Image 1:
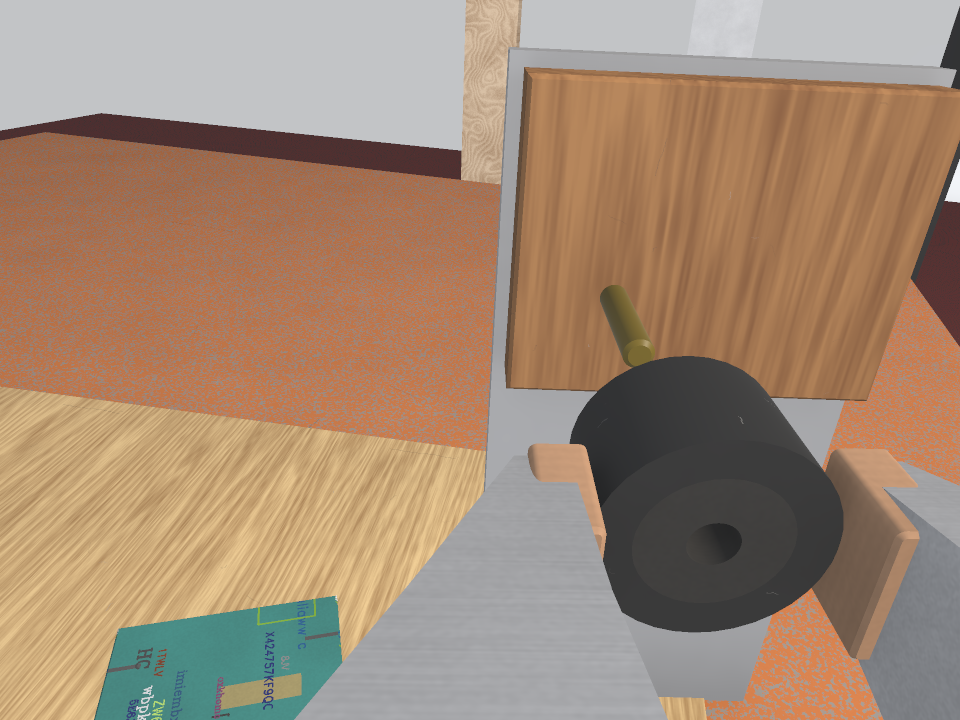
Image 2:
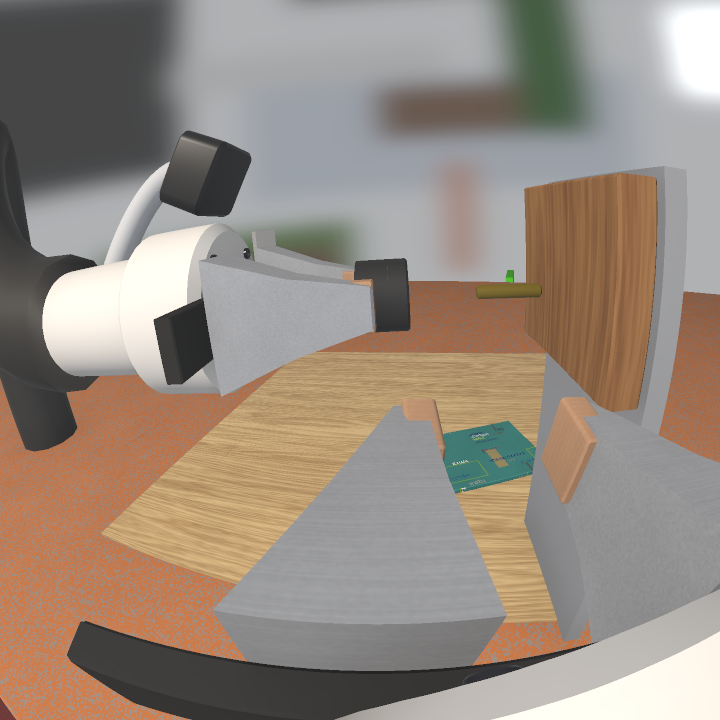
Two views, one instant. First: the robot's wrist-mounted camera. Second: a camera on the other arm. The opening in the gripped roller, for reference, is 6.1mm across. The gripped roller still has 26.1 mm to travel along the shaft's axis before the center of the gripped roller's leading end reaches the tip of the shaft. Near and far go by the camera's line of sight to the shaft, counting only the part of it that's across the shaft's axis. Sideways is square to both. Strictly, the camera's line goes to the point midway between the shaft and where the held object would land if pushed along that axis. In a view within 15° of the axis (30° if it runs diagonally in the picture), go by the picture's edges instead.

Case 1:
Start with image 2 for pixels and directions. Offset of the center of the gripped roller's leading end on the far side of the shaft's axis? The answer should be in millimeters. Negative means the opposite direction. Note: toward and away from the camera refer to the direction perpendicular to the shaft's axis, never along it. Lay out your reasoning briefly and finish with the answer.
Image 2: leading end at (408, 294), shaft at (476, 292)
Image 1: leading end at (671, 444), shaft at (639, 356)
Let g be the gap along the axis, d the offset away from image 2's camera, and s the offset downward in image 2
s ≈ -0.3 mm
In image 2 it looks 25.9 mm out along the axis: 0.98 g + 0.18 d = 25.9
In image 1 it looks -1.0 mm across the axis (right is positive): -0.95 d - 0.31 s = -1.0
Solving: g = 26.2 mm, d = 1.2 mm
Answer: 1.2
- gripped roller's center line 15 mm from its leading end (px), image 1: (703, 519)
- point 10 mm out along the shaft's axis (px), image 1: (652, 385)
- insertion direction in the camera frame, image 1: [0.00, -0.47, 0.88]
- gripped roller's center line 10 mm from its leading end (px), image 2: (382, 295)
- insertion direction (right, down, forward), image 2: [1.00, -0.05, -0.08]
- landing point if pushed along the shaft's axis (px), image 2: (475, 291)
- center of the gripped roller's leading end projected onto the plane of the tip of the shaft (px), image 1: (633, 355)

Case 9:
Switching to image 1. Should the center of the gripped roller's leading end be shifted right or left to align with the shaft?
right

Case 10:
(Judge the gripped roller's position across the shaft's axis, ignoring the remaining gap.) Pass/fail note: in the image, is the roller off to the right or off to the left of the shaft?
Off to the left
